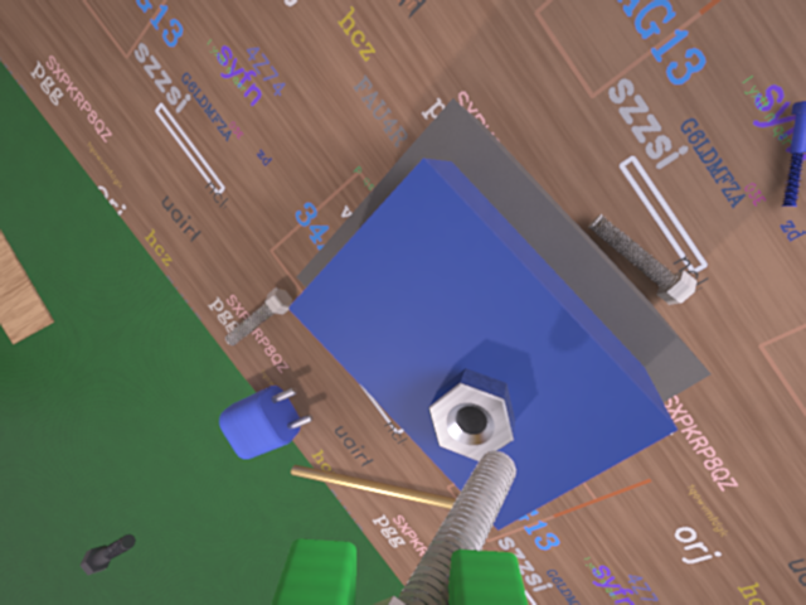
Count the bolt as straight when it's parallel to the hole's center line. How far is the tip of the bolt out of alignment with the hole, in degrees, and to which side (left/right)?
12 degrees, right
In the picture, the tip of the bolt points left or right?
right
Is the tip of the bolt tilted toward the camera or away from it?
toward
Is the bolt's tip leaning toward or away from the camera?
It's leaning toward the camera.
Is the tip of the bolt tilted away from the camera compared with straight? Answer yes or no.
no
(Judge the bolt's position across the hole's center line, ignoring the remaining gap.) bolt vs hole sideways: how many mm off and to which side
8.3 mm, right
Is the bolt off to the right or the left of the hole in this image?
The right
